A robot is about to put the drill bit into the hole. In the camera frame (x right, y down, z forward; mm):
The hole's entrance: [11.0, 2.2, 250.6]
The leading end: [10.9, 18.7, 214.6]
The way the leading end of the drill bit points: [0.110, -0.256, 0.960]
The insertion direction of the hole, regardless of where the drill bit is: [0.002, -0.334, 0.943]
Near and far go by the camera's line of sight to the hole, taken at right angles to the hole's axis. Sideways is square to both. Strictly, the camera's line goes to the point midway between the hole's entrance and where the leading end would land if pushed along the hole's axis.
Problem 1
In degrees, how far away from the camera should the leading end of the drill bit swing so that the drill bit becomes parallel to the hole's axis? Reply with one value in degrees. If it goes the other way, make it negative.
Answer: -5.3

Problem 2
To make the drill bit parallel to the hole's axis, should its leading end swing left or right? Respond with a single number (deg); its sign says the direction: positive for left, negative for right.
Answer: 5.6

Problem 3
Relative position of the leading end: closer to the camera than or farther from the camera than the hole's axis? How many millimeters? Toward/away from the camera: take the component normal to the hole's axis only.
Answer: farther, 3 mm
